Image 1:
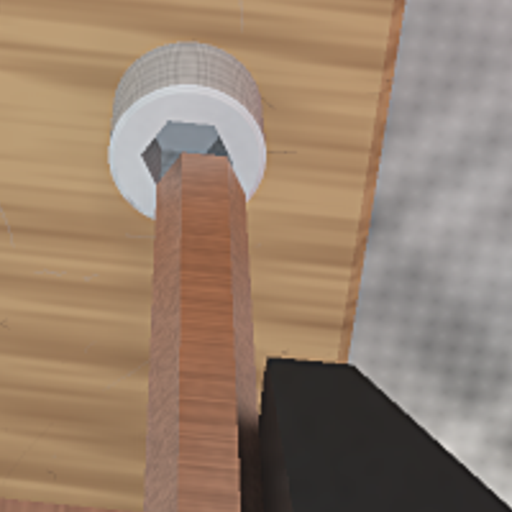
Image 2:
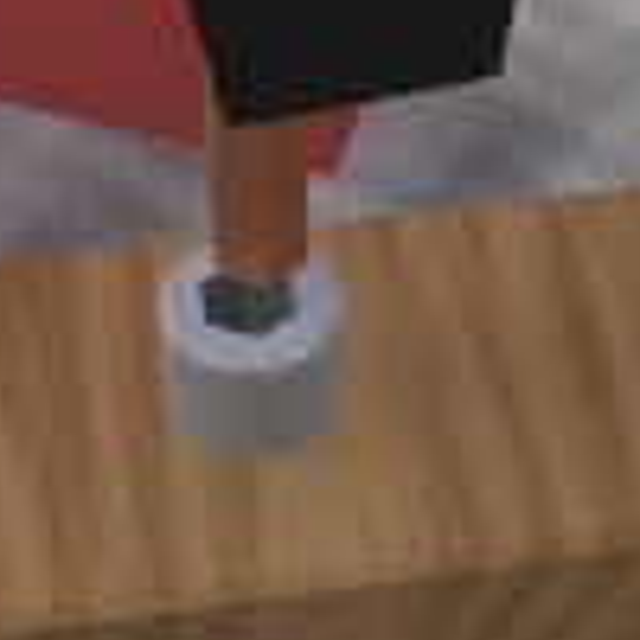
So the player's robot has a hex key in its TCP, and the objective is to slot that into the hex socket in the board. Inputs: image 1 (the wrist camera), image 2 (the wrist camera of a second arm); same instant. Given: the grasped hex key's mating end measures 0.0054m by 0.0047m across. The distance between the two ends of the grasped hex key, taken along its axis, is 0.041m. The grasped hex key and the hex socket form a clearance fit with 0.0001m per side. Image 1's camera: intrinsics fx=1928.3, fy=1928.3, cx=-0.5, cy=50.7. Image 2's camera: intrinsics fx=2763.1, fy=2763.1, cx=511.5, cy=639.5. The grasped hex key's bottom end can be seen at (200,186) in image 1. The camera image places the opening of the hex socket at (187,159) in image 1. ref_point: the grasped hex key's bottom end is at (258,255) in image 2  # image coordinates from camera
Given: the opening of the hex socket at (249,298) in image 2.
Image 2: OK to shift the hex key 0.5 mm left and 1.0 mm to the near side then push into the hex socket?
Yes. It's already straight, so go ahead.
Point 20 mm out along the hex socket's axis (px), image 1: (186,320)
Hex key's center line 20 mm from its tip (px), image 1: (202,356)
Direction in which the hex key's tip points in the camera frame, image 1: [0.09, -0.37, 0.92]
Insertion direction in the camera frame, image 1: [0.09, -0.37, 0.92]
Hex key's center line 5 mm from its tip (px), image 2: (256,187)
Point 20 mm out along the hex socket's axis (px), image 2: (241,11)
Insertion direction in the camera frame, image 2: [-0.06, 0.59, 0.81]
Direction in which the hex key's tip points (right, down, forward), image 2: [-0.06, 0.59, 0.81]
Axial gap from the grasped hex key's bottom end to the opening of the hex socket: 2.3 mm
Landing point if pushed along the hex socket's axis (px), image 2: (258,284)
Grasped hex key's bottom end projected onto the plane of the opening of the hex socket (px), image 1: (200,170)
